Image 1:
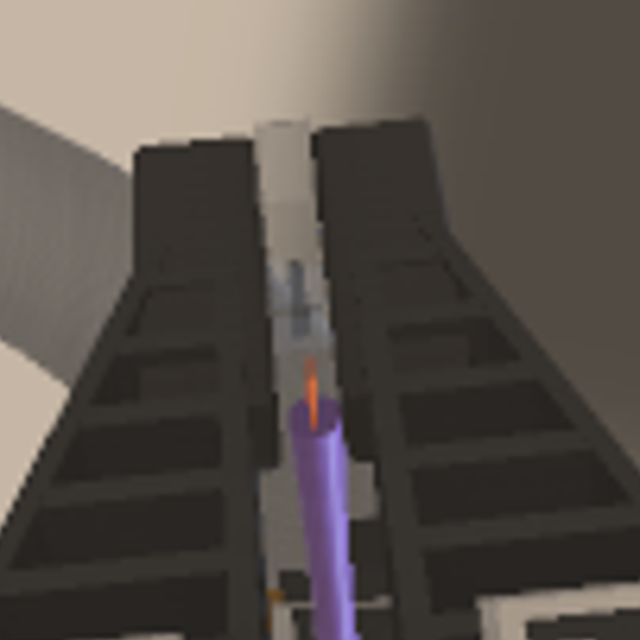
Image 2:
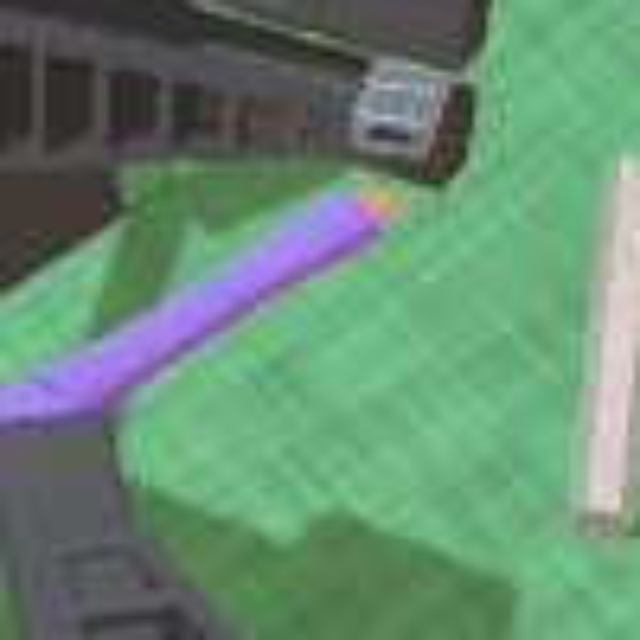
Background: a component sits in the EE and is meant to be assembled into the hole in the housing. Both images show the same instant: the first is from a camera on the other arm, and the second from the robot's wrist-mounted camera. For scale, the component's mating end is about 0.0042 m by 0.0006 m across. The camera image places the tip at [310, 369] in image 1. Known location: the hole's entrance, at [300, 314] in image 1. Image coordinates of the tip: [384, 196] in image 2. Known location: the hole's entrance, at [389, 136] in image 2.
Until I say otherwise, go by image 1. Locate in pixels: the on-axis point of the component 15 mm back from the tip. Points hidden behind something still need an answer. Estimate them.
[322, 502]
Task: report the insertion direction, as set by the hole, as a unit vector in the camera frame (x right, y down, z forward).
[-0.04, -0.63, -0.77]
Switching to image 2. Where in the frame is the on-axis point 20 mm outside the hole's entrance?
[352, 237]
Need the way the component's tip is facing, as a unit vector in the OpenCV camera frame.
[0.72, -0.44, 0.54]
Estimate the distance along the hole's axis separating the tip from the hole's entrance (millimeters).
12.1
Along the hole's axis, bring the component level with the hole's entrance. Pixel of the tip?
[405, 136]
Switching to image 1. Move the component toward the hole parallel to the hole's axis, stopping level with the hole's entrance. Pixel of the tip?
[302, 298]
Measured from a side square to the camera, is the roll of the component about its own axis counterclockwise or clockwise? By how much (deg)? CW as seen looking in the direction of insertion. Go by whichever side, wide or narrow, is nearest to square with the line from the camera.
Can't tell exactly from this view: probably between 23° clockwise and 15° counterclockwise. I'd look again from closer, or from another side.
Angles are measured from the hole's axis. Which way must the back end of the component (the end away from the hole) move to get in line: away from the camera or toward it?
Away from the camera
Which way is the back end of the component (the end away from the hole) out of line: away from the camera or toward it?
Toward it
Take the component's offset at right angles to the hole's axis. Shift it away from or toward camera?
Toward
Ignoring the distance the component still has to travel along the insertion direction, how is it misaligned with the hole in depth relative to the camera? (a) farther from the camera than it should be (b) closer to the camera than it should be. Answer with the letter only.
a
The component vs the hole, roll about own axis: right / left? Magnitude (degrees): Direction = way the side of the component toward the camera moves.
Unclear from this view: somewhere between 21° left and 17° right. I'd look again from closer, or from another side.
